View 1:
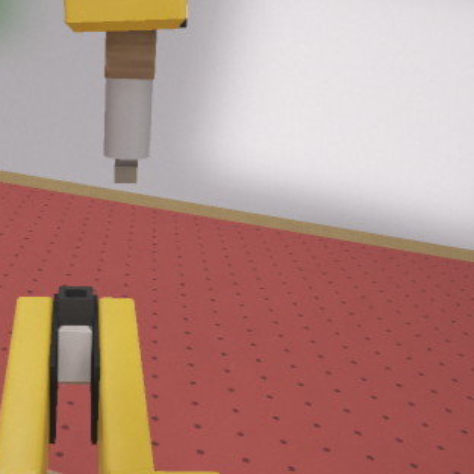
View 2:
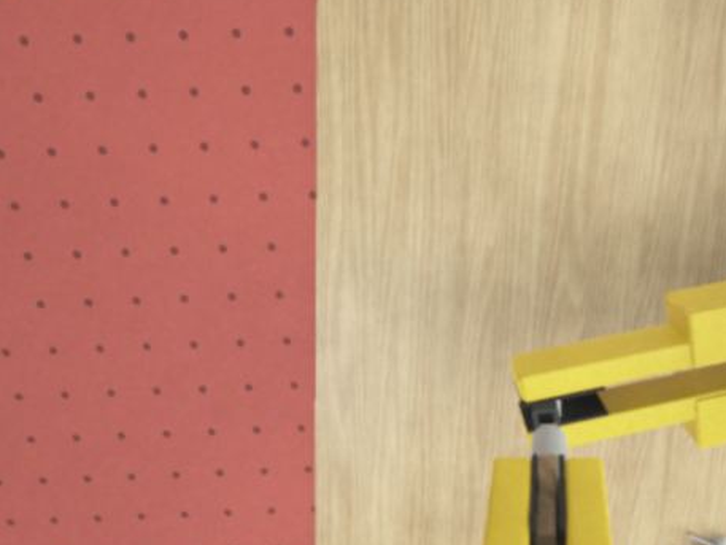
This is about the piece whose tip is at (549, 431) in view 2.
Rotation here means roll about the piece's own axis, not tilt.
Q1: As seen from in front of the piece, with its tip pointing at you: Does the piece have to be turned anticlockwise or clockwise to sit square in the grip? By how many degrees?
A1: 4.6 deg anticlockwise
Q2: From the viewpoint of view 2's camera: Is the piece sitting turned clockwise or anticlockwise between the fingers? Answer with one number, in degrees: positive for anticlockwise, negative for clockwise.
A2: +4.6
